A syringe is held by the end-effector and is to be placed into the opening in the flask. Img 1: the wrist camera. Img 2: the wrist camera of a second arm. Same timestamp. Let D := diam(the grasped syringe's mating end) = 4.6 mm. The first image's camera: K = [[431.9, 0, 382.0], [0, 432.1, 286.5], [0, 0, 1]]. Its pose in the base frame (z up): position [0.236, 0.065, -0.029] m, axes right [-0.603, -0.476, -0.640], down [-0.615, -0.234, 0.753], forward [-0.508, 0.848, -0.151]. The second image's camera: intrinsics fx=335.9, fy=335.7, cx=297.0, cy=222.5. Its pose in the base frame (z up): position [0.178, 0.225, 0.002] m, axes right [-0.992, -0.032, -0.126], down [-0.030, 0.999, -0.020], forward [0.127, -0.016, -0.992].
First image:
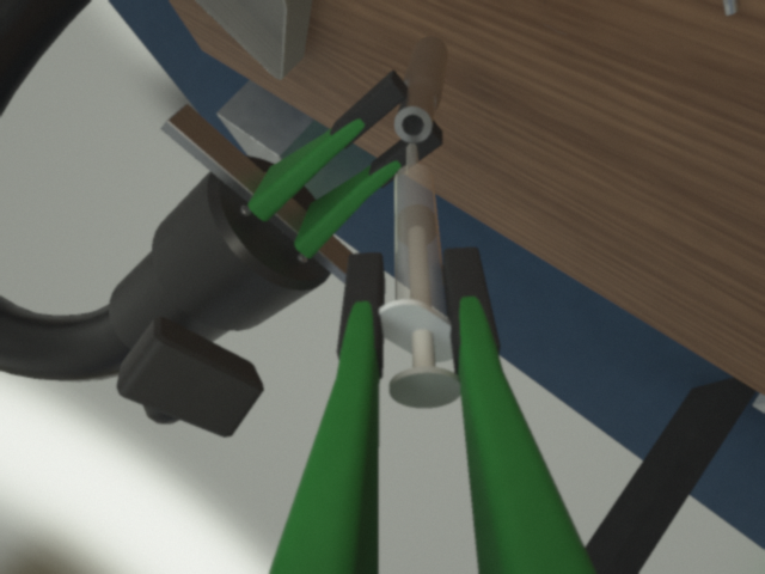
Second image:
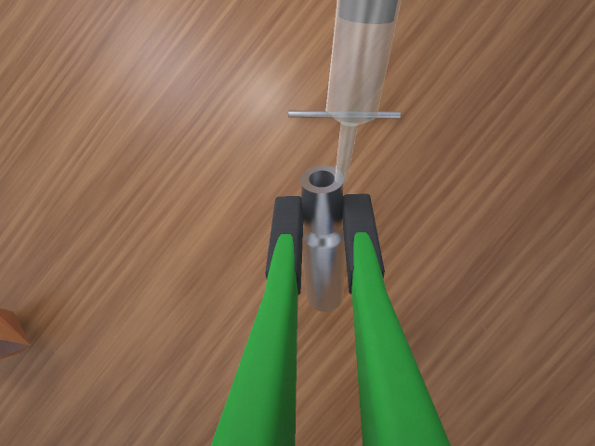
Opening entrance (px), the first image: [412, 125]
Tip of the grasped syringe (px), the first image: [412, 147]
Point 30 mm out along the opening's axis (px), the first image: [402, 168]
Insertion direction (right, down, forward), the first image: [0.16, -0.72, 0.68]
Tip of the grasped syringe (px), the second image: [340, 180]
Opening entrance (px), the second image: [321, 178]
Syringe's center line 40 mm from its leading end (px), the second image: [363, 31]
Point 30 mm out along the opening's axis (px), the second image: [319, 87]
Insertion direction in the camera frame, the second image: [0.07, 0.68, 0.73]
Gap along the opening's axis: 2.9 mm
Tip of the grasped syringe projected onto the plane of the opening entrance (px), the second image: [340, 187]
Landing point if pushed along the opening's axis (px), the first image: [413, 143]
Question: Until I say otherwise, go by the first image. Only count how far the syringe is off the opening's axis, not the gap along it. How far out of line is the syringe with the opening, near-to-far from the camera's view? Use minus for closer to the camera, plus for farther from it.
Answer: +7.2 mm
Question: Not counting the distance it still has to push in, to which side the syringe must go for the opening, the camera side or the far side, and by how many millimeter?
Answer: To the camera side, 7.2 mm.
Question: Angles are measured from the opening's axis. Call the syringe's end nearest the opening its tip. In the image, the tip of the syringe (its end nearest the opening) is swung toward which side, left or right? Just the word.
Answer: left
